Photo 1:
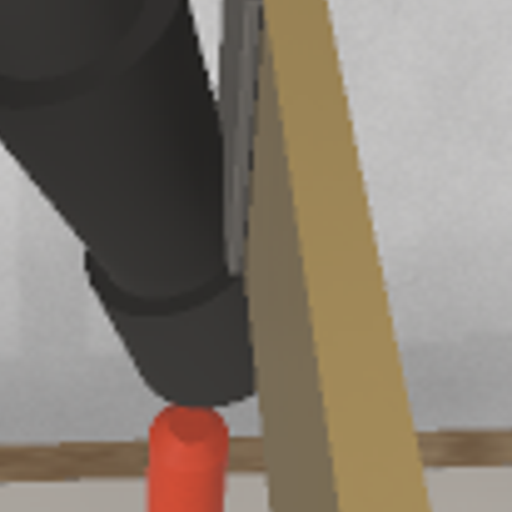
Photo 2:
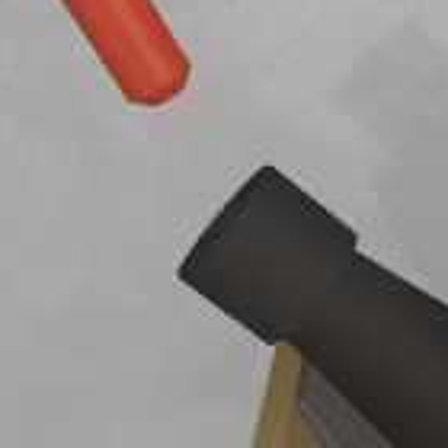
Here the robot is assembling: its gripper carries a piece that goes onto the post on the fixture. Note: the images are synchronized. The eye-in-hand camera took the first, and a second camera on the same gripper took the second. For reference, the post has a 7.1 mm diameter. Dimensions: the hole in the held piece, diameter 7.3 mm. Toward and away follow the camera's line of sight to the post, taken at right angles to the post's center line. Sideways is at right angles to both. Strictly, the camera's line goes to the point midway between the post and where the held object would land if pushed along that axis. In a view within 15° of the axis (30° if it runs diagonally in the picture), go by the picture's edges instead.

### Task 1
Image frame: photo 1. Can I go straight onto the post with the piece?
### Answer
No. Swing the piece's tail end 21° right and 3° away from the camera, pivoting on its leading end. Move the piece 1.9 mm left and 0.7 mm away from the camera. Then guide it straight on.
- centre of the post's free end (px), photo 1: (190, 424)
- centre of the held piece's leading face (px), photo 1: (220, 329)
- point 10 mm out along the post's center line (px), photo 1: (195, 348)
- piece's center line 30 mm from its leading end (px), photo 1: (93, 74)
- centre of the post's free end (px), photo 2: (168, 96)
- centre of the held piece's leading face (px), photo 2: (222, 218)
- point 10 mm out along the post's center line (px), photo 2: (222, 180)
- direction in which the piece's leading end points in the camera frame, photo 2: [-0.73, -0.62, -0.27]
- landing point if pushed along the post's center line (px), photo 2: (150, 107)
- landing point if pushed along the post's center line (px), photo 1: (212, 433)
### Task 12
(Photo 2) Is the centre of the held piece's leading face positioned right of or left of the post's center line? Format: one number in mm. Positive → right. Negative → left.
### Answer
-2.1
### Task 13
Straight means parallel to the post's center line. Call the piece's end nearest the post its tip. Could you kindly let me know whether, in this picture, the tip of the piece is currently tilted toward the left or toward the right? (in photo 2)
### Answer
The tip is tilted toward the left.
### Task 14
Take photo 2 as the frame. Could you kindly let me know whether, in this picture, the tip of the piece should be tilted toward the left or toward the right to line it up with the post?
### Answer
The tip should be tilted toward the right.
